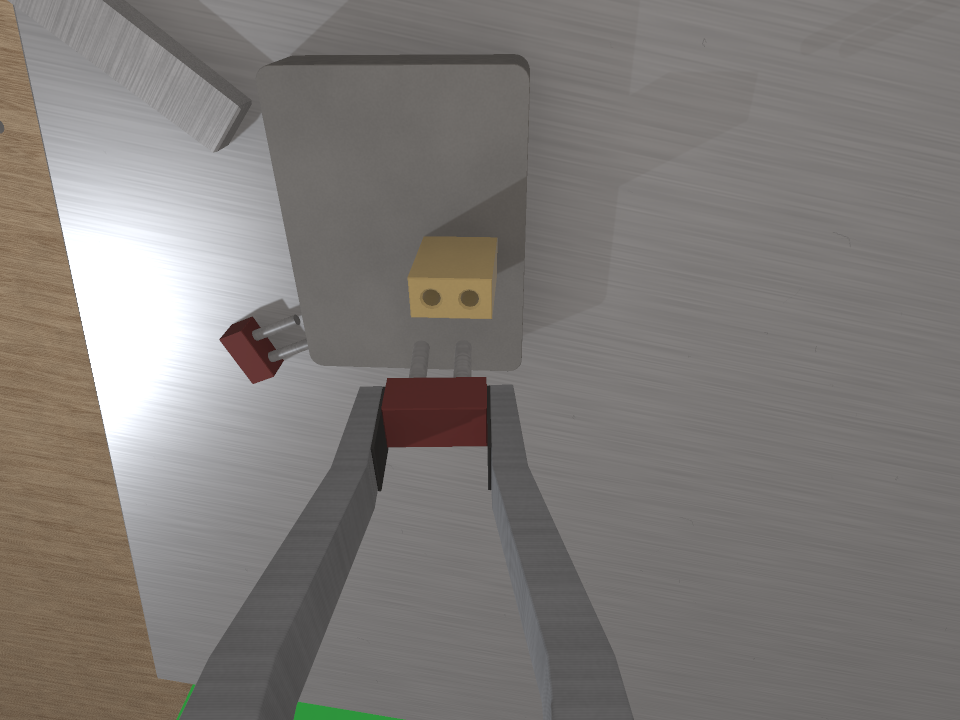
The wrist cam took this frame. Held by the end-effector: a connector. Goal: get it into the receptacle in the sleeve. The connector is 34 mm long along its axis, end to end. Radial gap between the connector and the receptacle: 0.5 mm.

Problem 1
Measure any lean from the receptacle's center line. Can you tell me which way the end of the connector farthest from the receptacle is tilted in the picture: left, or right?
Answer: Right
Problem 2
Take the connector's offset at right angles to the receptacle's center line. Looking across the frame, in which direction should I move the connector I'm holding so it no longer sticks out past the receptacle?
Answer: To the left.
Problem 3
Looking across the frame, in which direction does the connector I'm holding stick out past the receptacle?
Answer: To the right.
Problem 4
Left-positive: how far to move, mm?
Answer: 1 mm
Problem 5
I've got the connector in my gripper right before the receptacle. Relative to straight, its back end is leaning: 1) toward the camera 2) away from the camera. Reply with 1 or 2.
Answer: 2
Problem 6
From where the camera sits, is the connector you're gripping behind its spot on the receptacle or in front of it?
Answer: Behind
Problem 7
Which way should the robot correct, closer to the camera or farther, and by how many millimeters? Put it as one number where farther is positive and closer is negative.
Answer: -4 mm
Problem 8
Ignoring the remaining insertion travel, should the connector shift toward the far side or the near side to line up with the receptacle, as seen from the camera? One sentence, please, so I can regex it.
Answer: It should shift toward the near side.
